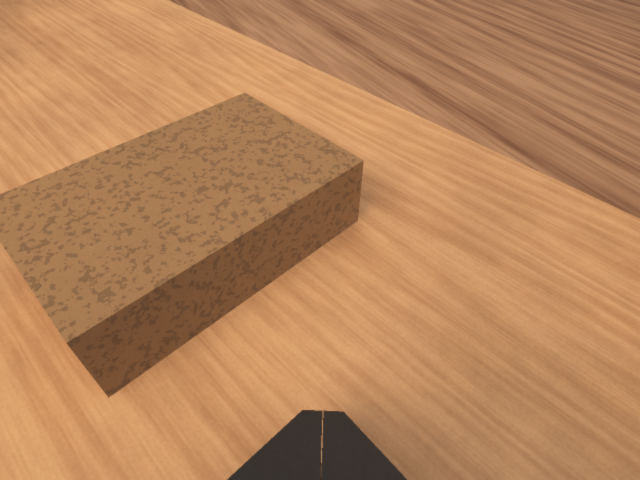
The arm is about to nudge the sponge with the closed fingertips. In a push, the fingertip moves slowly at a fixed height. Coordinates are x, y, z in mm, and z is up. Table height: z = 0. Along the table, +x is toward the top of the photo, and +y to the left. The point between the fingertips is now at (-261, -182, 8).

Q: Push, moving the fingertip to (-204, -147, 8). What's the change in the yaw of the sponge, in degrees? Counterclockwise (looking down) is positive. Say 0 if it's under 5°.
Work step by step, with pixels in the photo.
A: The push goes from (321, 444) to (206, 251).
In the photo, it goes mostly up.
The center of mass is at (190, 213). Projected to the push's height, it's at (193, 225).
The push's line passes through the center of mass.
Pushing up, through the center of mass, slides it with almost no turn.
Answer: 0
